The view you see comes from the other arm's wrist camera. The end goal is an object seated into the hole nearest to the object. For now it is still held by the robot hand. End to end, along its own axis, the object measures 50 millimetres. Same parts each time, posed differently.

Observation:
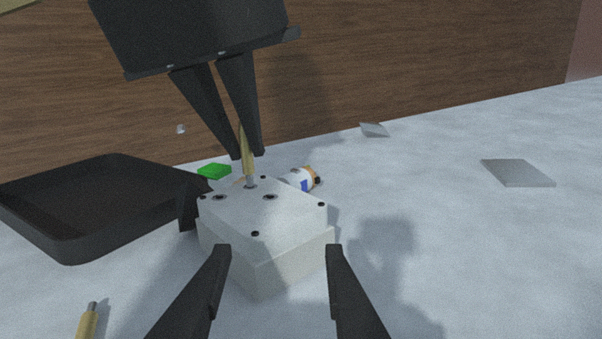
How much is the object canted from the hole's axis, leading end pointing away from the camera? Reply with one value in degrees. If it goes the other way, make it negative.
0
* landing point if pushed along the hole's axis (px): (250, 186)
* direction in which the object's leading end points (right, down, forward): [0.05, 0.93, 0.36]
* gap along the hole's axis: 0 mm

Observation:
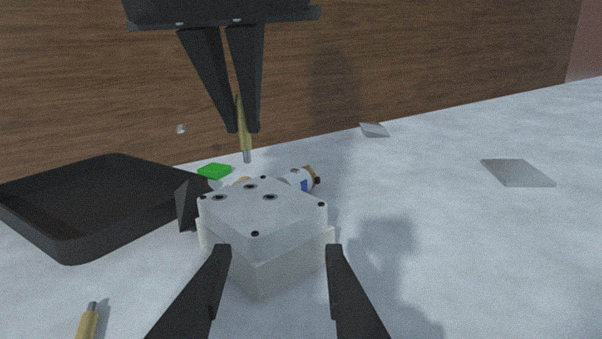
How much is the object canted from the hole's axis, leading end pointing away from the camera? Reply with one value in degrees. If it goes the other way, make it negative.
0
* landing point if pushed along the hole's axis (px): (250, 186)
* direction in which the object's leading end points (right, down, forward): [0.05, 0.93, 0.37]
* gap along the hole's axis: 19 mm

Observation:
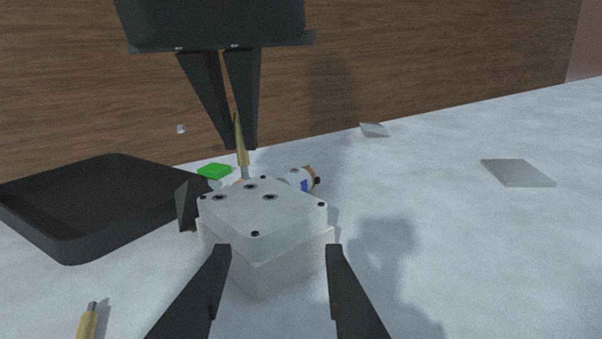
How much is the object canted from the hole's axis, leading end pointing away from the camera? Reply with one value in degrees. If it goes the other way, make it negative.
0
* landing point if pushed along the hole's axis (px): (246, 186)
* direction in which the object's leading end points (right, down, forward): [0.05, 0.93, 0.36]
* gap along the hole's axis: 6 mm

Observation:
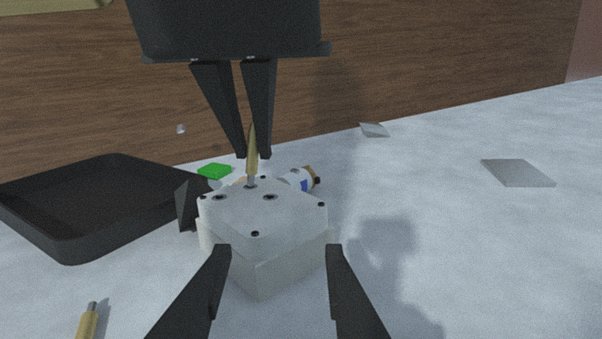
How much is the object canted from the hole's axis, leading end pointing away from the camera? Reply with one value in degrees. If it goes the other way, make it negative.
5
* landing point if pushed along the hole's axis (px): (250, 186)
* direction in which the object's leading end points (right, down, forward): [-0.12, 0.90, 0.41]
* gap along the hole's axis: 0 mm

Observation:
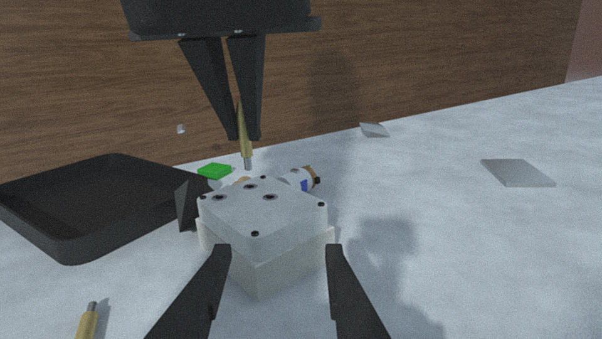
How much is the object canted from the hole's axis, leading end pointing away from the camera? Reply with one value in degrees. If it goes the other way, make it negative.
0
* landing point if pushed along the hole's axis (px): (250, 186)
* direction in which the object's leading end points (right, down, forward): [0.05, 0.93, 0.36]
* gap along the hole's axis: 14 mm

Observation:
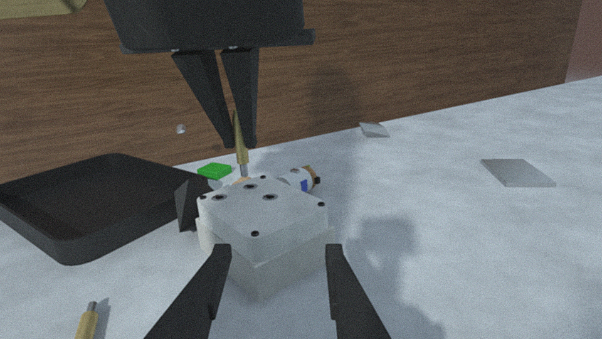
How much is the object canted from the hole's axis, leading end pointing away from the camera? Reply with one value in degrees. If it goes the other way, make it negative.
0
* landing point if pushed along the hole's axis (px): (245, 186)
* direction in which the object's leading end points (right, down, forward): [0.05, 0.93, 0.36]
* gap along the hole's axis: 8 mm

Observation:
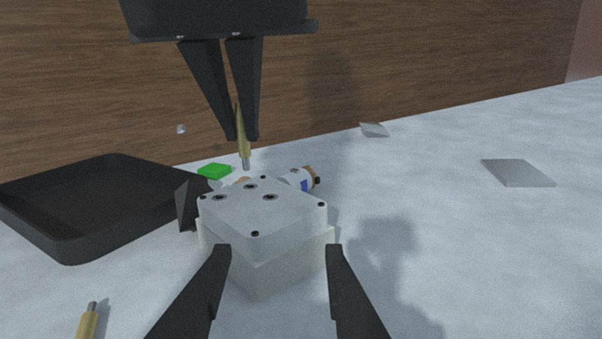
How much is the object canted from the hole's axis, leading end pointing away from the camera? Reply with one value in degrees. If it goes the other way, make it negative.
0
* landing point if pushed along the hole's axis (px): (248, 185)
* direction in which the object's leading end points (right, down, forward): [0.05, 0.93, 0.36]
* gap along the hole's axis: 12 mm

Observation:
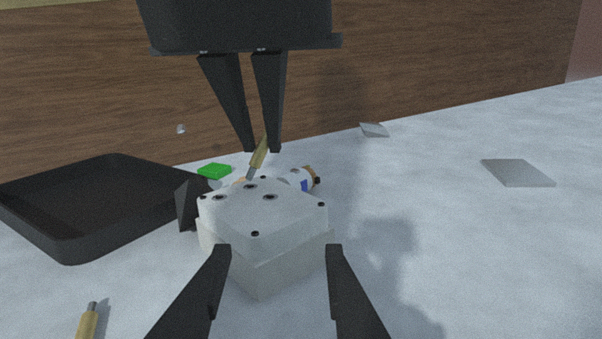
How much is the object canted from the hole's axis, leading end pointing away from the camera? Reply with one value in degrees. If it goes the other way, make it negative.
-6
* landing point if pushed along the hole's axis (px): (249, 189)
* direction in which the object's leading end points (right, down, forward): [-0.42, 0.90, 0.15]
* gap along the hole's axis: 8 mm
